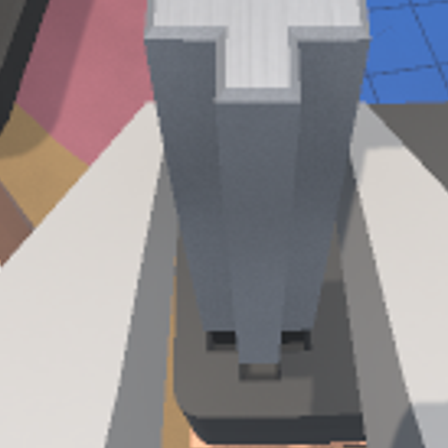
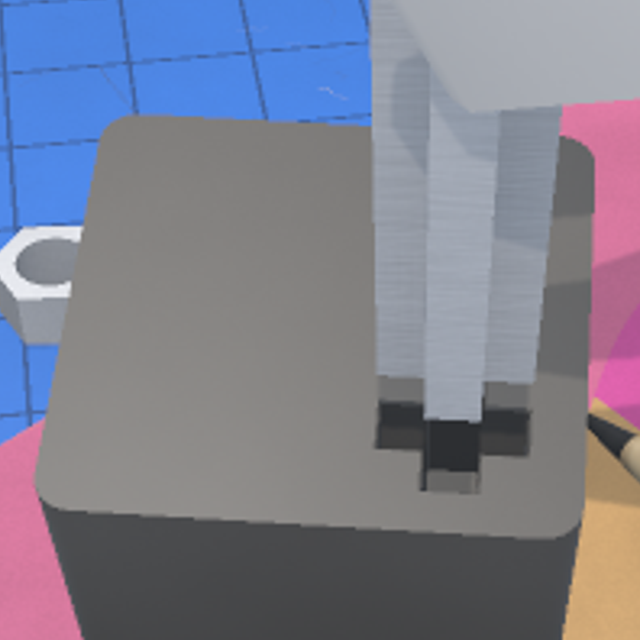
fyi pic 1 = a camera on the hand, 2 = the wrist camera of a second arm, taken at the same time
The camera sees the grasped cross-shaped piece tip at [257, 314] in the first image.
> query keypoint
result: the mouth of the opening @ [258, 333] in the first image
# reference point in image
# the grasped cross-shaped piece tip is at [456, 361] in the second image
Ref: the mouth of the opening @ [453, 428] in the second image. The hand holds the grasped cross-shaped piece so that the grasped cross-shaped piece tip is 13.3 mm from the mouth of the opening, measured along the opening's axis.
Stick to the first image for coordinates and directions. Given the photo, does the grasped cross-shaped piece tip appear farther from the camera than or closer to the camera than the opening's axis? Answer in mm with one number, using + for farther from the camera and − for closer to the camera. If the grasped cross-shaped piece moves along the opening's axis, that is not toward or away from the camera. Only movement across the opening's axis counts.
0.0
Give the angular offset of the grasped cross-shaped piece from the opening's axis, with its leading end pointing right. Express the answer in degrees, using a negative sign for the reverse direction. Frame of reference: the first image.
0
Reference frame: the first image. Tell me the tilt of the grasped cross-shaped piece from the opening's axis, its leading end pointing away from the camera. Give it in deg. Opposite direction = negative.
0
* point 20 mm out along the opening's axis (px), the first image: [257, 304]
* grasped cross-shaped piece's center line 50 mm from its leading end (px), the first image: [256, 204]
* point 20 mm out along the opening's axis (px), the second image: [458, 325]
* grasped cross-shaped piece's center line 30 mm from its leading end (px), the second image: [464, 178]
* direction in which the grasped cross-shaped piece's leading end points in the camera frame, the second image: [0.01, 0.44, 0.90]
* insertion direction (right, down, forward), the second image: [0.00, 0.43, 0.90]
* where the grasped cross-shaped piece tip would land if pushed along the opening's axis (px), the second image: [453, 428]
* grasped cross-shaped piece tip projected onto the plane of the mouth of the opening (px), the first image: [258, 333]
